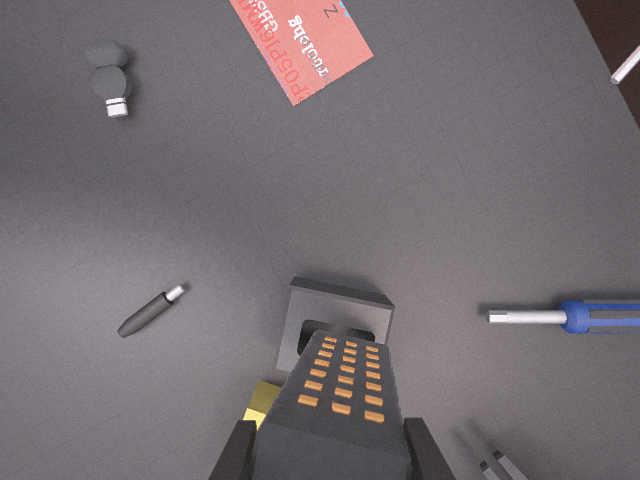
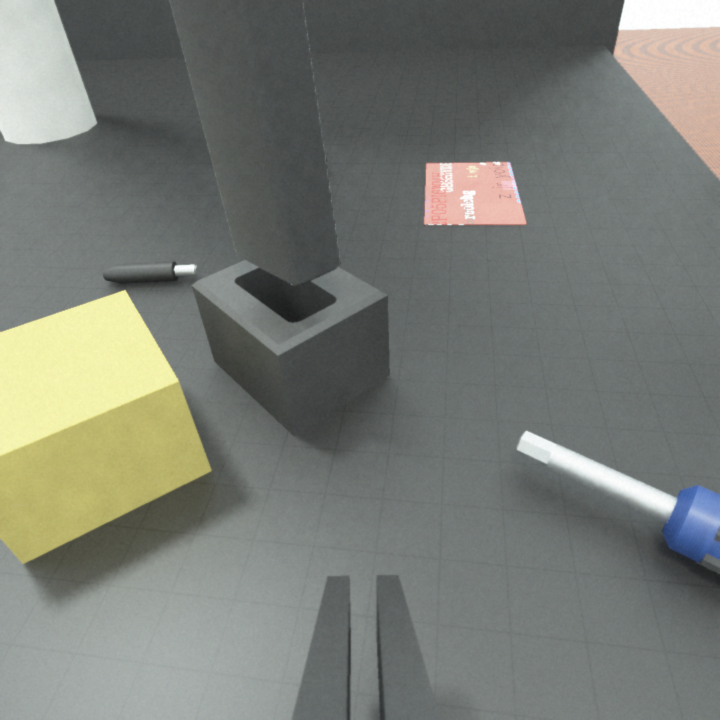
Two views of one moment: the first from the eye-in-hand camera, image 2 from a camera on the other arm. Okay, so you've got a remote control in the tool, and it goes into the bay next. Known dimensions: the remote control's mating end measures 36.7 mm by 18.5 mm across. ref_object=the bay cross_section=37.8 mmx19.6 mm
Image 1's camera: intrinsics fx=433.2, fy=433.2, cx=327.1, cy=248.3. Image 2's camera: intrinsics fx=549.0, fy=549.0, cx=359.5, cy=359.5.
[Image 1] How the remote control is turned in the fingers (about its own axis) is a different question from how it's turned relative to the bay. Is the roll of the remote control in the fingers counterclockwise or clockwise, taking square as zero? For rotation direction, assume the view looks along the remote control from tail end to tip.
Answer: clockwise
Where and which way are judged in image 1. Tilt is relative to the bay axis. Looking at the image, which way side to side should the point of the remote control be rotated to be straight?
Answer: Left
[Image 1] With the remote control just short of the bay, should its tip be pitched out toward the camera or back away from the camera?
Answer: Out toward the camera
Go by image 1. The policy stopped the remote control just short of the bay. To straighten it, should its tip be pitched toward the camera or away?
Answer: Its tip should be pitched toward the camera.
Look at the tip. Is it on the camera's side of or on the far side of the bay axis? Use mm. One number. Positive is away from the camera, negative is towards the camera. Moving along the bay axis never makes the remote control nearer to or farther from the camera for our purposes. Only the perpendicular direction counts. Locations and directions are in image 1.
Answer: +2.3
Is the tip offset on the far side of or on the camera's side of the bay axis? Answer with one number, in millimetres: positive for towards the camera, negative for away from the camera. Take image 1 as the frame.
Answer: -2.3
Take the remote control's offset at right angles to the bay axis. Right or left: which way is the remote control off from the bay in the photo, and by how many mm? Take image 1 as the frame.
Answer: Right, 5.4 mm
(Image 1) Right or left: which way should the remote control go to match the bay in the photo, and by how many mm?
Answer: Left, 5.4 mm
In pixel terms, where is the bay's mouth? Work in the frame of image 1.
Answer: (336, 344)
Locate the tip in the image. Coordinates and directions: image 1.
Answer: (348, 355)
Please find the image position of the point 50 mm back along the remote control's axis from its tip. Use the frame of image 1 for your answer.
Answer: (342, 391)
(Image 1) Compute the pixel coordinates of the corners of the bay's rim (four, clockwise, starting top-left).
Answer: (303, 318), (376, 332), (368, 370), (295, 355)
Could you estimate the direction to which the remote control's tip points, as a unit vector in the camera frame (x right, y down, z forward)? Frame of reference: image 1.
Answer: [0.09, -0.02, 1.00]
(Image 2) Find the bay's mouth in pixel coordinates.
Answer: (283, 289)
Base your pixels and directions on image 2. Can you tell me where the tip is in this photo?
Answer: (287, 262)
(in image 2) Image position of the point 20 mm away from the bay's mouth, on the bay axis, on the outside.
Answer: (274, 237)
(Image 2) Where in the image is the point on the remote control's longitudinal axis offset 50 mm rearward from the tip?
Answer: (252, 92)
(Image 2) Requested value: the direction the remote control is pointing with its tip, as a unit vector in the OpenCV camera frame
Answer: [0.11, 0.81, 0.58]
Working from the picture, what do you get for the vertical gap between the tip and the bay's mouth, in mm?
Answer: 13.3 mm
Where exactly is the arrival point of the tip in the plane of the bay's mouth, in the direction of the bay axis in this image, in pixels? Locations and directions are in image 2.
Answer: (292, 296)
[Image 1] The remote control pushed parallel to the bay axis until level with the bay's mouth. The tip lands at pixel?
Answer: (347, 347)
